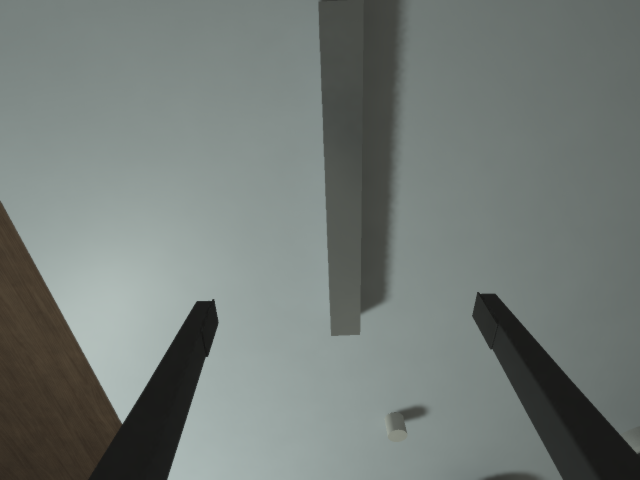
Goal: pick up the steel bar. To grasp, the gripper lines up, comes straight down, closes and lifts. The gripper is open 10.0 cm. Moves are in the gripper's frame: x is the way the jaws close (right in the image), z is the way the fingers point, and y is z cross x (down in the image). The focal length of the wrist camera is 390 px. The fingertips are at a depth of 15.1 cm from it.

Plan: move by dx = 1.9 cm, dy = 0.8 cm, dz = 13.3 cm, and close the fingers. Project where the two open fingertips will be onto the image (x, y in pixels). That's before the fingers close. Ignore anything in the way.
[286, 196] and [430, 193]

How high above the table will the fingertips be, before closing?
0.7 cm

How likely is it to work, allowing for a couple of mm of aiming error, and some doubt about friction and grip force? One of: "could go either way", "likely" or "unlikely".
likely
